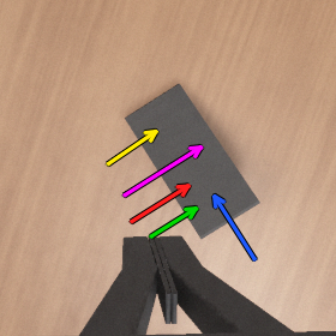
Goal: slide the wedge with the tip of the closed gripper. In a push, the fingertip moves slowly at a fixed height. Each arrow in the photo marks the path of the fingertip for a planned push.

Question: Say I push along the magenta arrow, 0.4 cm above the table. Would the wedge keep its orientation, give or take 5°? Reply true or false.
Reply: false
